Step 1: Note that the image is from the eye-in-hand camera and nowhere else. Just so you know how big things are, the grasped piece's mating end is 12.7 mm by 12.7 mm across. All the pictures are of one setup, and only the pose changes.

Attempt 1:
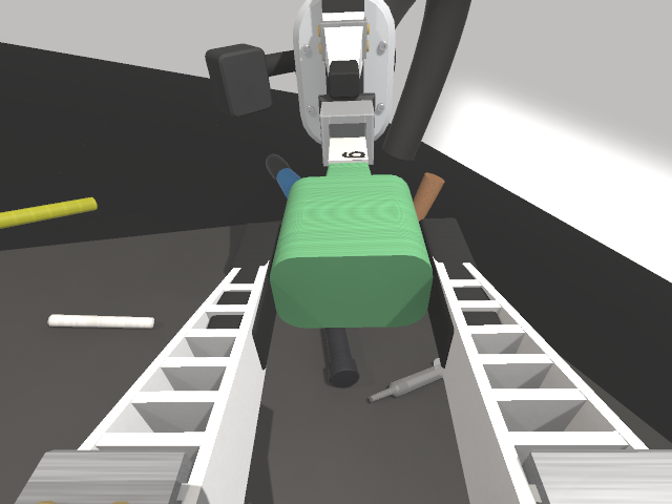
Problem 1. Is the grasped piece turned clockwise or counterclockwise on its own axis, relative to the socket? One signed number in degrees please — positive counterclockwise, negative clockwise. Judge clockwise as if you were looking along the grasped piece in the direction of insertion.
0

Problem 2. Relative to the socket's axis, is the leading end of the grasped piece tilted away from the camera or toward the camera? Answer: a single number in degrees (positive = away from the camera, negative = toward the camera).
0

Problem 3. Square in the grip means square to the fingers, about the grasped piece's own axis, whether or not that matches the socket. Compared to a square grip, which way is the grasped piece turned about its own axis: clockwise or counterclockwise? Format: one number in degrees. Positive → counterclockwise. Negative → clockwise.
0

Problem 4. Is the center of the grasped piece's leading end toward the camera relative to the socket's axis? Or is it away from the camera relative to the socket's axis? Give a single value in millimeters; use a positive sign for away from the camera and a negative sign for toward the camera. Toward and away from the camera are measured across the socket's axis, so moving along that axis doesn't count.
0.0
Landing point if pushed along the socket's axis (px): (347, 141)

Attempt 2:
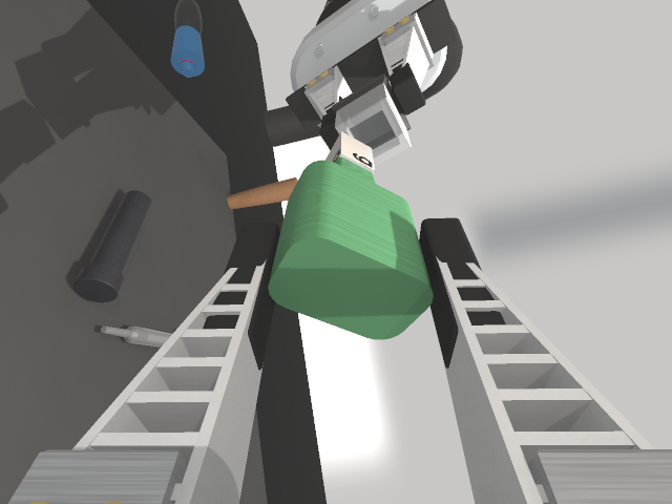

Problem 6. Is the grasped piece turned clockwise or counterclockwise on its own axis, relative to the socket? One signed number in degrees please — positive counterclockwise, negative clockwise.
30

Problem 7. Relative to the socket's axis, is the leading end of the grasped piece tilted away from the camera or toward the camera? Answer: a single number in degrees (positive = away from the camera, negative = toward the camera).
1

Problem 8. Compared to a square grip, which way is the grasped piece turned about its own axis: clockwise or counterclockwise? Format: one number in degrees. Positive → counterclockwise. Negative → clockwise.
-31

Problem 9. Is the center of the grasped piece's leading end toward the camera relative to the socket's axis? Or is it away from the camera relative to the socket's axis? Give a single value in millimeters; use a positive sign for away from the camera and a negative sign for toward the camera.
4.8
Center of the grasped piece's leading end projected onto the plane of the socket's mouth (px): (348, 151)

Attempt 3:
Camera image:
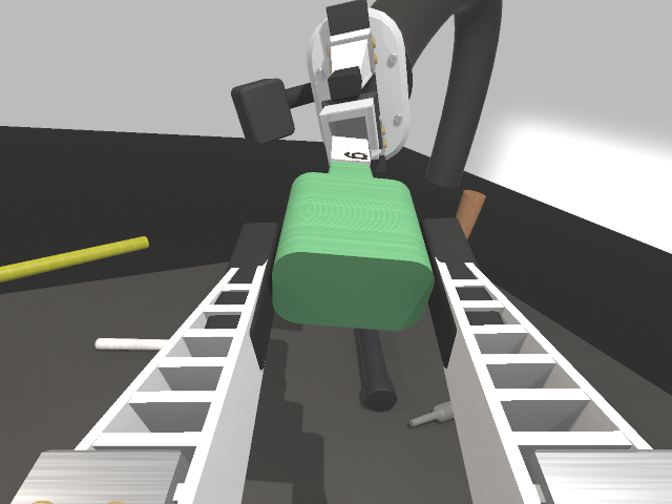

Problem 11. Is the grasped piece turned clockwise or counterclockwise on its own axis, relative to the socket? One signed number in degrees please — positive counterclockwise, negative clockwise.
-16

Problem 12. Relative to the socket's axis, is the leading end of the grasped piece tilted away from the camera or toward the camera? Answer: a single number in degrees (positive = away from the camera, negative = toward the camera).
-5

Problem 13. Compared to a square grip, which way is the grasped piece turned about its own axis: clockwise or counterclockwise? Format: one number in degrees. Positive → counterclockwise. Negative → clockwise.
-8

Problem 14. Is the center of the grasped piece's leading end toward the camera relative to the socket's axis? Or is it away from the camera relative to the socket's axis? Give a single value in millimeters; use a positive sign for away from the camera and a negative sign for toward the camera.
2.3
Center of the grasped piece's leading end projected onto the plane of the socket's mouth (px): (350, 144)

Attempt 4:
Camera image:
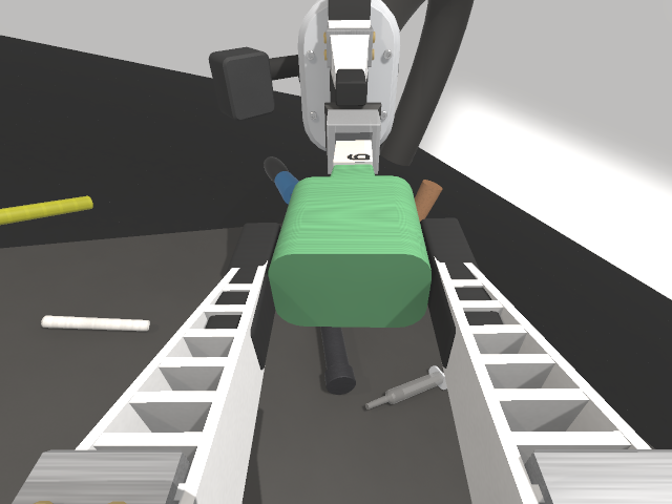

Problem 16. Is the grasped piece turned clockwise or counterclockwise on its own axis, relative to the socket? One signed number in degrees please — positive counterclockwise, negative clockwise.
2

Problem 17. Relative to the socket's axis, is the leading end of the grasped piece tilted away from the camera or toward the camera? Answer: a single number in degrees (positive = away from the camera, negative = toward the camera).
1

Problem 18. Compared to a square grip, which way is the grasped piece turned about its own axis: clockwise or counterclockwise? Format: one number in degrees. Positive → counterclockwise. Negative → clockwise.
0

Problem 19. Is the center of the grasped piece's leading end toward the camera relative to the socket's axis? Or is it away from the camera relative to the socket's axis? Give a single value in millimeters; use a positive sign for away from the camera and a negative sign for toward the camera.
-1.6
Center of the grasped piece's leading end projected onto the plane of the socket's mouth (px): (353, 146)

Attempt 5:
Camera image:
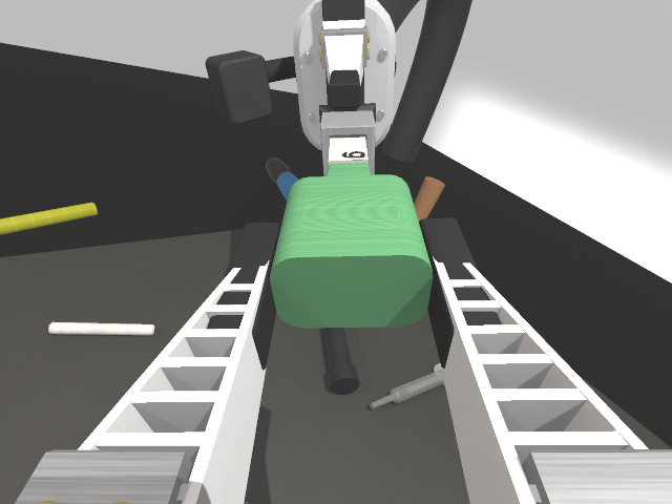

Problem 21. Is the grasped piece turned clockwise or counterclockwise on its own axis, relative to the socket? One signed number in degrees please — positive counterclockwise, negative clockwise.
0

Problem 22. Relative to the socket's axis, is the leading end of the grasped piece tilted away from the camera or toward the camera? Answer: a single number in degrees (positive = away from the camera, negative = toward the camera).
0

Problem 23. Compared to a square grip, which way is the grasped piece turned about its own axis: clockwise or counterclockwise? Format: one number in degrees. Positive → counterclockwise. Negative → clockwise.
0

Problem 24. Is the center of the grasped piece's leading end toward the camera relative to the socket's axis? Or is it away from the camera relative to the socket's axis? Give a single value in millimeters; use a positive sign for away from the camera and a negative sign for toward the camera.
-3.3
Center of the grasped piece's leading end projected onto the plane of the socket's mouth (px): (347, 144)

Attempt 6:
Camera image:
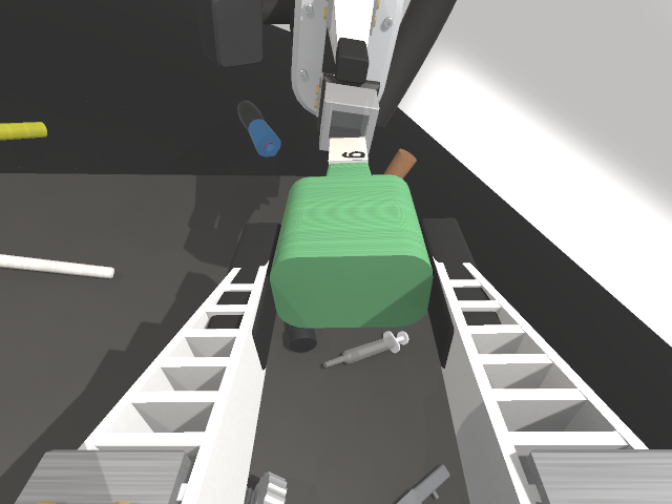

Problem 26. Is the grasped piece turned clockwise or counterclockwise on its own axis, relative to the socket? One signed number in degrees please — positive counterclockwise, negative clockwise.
11

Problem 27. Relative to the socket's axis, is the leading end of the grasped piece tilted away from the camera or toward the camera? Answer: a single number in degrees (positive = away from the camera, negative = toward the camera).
7

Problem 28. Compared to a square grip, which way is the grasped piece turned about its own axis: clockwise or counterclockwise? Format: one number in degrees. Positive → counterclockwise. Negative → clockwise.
0

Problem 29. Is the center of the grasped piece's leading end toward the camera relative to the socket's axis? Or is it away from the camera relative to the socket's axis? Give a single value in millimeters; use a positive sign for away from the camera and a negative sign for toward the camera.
1.7
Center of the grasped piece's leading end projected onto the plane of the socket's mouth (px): (347, 134)

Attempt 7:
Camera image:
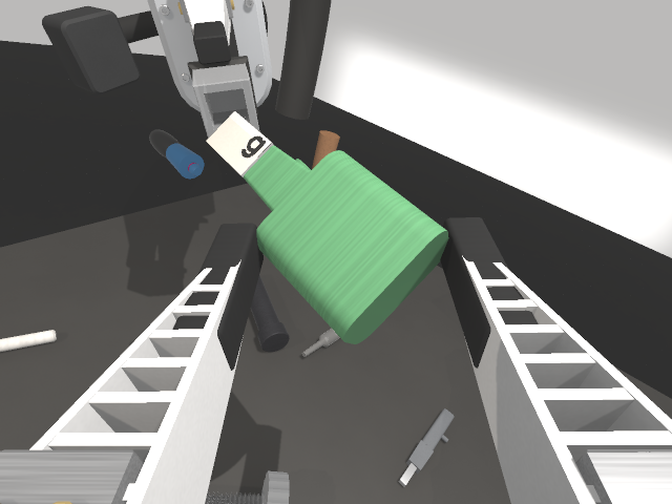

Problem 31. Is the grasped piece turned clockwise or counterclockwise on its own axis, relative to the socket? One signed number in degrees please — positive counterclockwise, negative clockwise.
27

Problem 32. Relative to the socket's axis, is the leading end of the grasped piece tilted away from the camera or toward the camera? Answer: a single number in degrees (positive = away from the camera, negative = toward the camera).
-8

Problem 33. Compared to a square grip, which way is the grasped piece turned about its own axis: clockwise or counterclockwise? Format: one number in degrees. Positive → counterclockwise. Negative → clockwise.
20

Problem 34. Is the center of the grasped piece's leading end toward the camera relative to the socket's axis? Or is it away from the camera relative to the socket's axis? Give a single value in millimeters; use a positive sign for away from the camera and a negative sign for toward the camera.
-4.4
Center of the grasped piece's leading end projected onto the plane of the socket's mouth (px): (225, 98)
